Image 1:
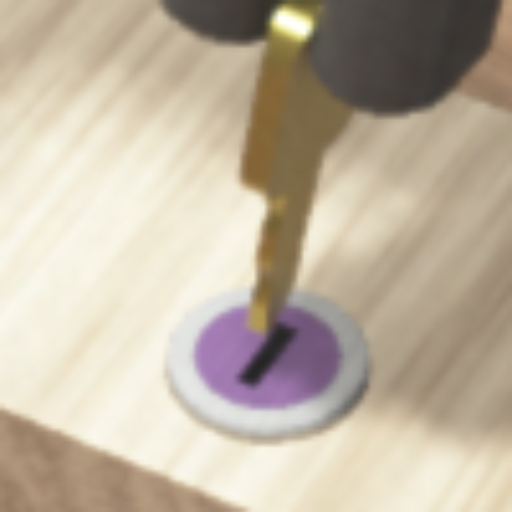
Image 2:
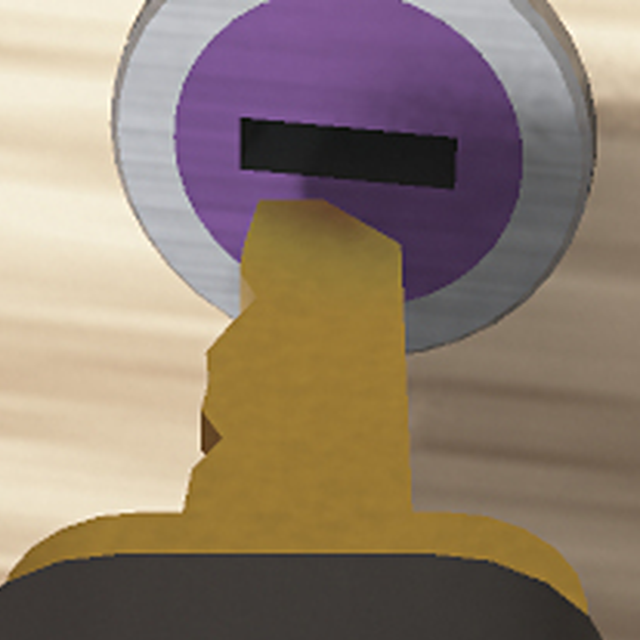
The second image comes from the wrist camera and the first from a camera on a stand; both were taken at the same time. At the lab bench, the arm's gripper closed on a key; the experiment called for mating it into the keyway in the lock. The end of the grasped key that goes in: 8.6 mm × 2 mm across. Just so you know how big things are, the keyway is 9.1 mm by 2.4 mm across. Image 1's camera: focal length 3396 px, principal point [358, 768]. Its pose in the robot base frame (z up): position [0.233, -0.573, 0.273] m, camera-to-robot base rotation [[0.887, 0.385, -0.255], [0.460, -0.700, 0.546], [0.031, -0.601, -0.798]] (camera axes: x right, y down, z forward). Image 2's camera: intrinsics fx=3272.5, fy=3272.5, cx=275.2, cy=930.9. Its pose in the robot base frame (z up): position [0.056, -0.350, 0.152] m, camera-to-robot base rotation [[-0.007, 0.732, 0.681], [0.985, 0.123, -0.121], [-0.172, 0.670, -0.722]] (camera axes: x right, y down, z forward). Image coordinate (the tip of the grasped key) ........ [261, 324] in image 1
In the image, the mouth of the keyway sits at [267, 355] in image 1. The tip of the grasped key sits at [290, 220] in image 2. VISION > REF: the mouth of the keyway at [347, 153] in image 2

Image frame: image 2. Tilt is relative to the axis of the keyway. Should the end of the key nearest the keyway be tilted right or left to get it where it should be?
right

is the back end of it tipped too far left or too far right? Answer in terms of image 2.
right

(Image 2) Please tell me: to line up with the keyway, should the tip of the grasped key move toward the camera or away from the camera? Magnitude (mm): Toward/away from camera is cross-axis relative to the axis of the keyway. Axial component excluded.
0 mm

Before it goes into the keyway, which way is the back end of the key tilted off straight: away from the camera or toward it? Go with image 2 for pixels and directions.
The back end is tilted 2° away from the camera.

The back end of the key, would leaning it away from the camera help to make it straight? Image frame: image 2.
No

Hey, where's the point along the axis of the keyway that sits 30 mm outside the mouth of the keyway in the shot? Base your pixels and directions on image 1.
[270, 124]

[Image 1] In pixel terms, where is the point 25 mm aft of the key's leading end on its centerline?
[306, 113]

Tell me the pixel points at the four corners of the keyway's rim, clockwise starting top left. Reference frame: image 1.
[278, 321], [300, 330], [256, 389], [234, 380]

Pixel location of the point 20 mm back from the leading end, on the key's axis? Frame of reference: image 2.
[292, 549]

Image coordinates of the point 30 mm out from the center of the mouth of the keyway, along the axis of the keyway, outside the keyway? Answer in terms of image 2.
[212, 583]

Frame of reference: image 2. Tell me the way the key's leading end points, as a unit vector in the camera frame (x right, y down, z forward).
[0.00, -0.74, 0.67]

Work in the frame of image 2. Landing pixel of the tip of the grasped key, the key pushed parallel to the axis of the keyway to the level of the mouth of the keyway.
[313, 151]

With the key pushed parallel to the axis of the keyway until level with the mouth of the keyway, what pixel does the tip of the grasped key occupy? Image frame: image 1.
[261, 364]

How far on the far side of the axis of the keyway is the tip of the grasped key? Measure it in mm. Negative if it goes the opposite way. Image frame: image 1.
-1
